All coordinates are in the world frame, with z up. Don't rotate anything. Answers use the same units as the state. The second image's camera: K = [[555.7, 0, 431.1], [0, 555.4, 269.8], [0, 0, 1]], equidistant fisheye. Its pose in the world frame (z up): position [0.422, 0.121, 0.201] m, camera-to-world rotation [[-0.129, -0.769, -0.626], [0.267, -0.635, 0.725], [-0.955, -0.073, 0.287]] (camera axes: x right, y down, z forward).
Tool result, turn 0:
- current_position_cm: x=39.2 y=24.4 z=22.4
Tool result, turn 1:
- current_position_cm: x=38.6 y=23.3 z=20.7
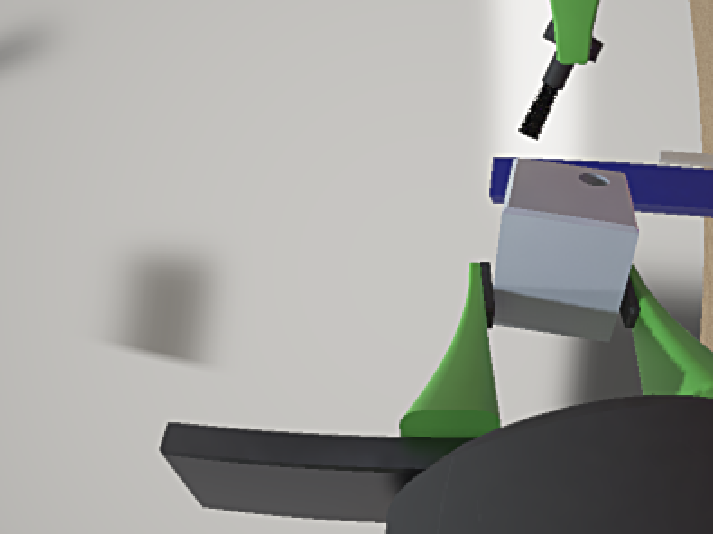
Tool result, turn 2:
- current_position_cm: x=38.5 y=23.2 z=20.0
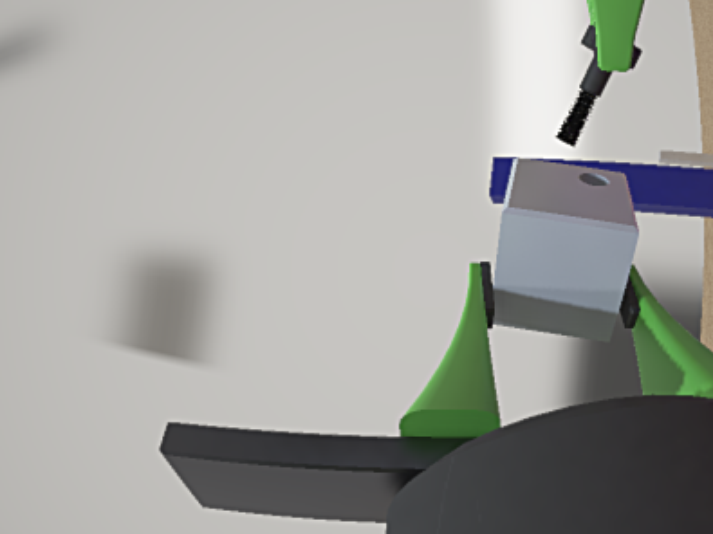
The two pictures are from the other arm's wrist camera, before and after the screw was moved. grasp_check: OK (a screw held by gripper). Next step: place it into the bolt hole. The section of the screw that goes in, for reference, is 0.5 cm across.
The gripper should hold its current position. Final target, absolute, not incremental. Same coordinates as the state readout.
x=38.5 y=23.2 z=20.0

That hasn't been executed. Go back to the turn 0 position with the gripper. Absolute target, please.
x=39.2 y=24.4 z=22.4

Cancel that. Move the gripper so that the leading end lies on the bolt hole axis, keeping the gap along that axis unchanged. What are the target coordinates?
x=38.4 y=23.2 z=19.3
